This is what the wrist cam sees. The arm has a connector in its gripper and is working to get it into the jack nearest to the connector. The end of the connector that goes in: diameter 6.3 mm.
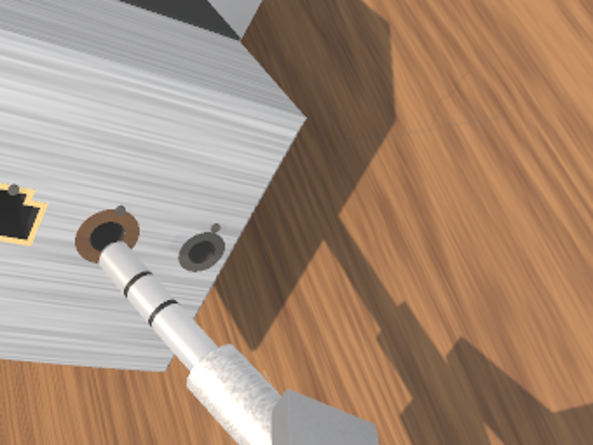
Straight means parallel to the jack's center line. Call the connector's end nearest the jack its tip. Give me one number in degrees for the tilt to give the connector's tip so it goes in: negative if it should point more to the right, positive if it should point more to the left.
-14°
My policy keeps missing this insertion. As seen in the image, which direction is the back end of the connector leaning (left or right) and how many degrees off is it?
Right, 14 degrees
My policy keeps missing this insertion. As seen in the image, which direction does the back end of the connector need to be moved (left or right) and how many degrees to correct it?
Left, 14 degrees
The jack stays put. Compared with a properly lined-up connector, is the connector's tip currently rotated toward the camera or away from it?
The tip is rotated 15° toward the camera.
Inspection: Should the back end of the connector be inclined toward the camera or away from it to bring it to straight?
The back end should be inclined 15° toward the camera.
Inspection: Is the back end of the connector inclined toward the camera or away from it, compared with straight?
The back end is inclined 15° away from the camera.
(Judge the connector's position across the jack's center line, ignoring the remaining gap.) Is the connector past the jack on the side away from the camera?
Yes
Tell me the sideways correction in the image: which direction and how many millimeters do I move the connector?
Right, 1 mm
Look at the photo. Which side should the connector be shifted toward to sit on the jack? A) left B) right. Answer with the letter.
B
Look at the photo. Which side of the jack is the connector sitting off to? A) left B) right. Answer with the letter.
A
